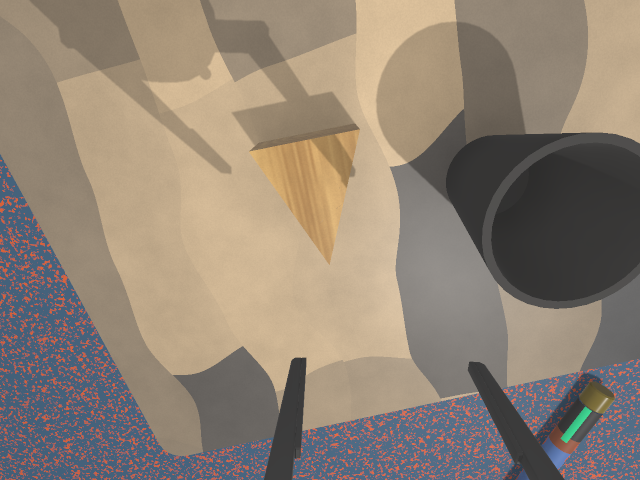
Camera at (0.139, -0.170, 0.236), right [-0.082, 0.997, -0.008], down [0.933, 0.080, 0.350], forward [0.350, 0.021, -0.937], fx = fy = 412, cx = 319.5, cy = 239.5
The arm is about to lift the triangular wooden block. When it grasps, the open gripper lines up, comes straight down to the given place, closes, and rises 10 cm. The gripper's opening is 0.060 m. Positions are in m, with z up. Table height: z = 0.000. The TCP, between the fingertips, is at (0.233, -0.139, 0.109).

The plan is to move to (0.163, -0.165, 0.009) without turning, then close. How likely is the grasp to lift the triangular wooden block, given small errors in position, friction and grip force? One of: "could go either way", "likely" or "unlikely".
could go either way

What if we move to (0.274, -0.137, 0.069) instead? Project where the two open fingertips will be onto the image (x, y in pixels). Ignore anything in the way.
(306, 379) and (427, 382)

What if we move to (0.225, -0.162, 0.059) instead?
(263, 279) and (389, 282)

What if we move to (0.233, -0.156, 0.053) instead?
(276, 288) and (397, 291)

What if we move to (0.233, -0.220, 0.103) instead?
(93, 336) and (251, 340)

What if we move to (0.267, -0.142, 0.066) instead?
(297, 362) and (418, 366)

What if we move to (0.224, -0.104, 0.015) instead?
(373, 250) and (477, 252)
